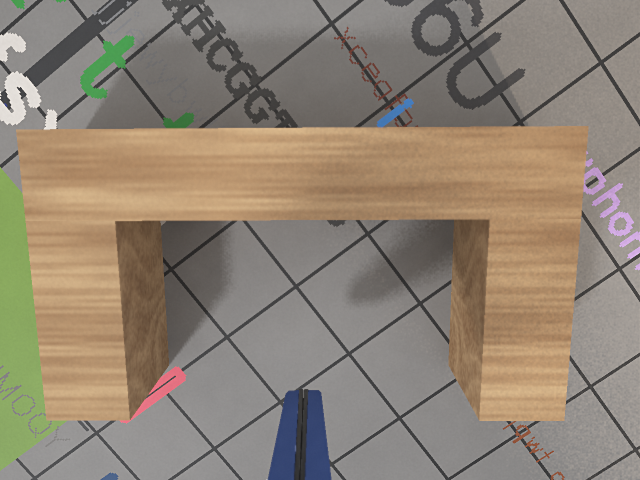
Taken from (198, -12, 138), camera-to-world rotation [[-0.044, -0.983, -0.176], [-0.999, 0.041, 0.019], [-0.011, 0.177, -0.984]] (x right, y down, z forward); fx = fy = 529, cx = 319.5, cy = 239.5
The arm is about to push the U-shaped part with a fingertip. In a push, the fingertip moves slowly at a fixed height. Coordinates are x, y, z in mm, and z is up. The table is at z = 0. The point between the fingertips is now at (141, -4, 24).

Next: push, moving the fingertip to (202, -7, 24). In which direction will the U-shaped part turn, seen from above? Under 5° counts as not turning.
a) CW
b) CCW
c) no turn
c

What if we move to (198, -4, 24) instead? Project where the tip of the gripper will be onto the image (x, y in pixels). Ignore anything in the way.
(290, 145)

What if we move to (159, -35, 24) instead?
(437, 316)

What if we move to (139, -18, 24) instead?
(360, 400)
